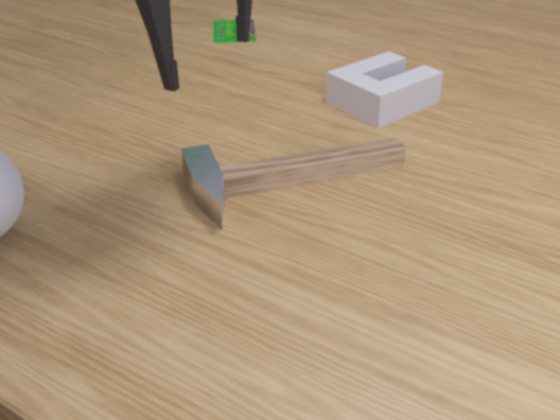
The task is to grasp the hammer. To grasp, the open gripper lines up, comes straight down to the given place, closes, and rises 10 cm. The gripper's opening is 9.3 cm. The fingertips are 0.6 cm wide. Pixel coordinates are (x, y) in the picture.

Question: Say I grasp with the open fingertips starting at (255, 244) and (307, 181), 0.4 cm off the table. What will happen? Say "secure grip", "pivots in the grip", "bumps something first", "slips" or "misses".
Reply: bumps something first
